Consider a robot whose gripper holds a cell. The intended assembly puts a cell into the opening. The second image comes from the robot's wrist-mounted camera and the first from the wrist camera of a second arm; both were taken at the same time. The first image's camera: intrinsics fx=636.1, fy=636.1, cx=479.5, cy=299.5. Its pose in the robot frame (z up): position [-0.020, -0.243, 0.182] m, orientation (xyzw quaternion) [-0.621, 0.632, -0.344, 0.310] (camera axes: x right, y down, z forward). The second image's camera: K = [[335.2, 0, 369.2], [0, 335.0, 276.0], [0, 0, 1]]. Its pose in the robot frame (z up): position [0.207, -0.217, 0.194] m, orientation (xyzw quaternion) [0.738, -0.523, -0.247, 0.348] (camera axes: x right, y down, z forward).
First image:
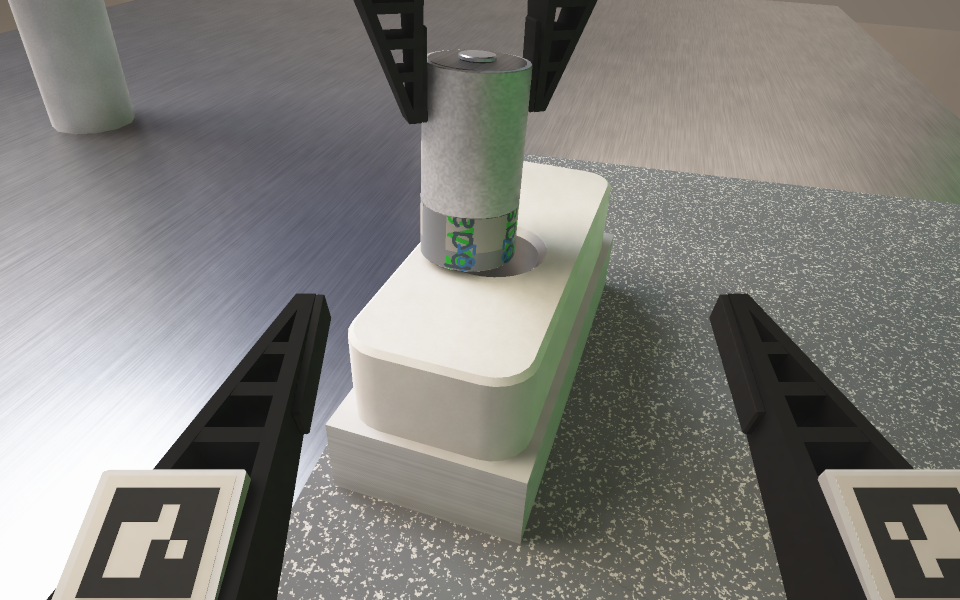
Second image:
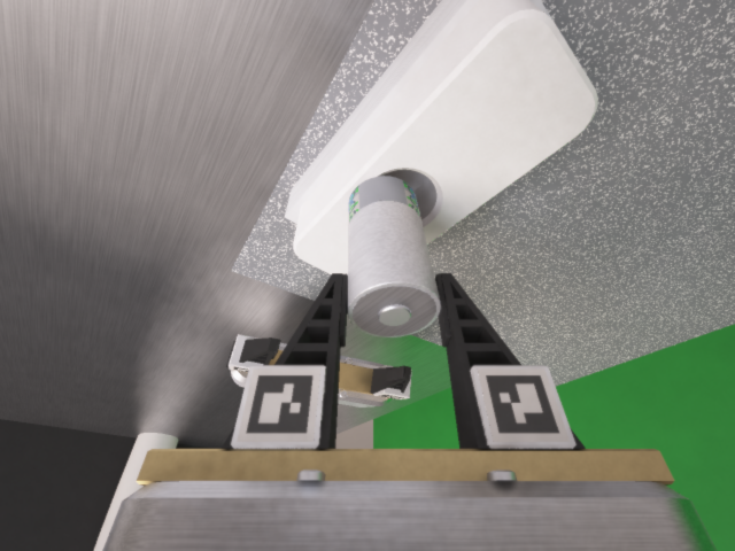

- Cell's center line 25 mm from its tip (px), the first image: (472, 162)
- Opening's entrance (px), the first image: (491, 247)
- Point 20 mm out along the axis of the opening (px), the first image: (495, 181)
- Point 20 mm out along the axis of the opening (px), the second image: (405, 240)

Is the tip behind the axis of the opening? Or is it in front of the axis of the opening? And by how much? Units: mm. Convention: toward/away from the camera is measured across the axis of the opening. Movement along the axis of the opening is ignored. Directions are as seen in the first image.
3.3 mm in front

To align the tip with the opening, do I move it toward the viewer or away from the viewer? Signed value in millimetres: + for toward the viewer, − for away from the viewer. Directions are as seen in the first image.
-3.3
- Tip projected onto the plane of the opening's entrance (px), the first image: (467, 252)
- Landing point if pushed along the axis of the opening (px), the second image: (382, 204)
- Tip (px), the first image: (467, 249)

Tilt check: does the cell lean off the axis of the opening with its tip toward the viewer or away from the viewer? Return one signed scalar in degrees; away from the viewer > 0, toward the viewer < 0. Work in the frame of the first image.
-3
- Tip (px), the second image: (382, 206)
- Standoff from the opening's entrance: 0.9 mm

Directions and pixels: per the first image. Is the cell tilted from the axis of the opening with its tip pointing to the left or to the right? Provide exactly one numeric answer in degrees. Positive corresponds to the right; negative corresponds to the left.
-1

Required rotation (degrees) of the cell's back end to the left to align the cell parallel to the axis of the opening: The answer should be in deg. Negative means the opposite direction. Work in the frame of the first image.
1

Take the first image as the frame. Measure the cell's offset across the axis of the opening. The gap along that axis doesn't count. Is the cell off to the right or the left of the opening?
It's off to the left.

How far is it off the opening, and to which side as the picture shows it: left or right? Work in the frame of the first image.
6.7 mm to the left
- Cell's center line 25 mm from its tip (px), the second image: (387, 251)
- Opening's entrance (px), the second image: (402, 203)

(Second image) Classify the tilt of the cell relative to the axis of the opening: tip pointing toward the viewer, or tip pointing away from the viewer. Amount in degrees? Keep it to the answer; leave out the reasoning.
2° away
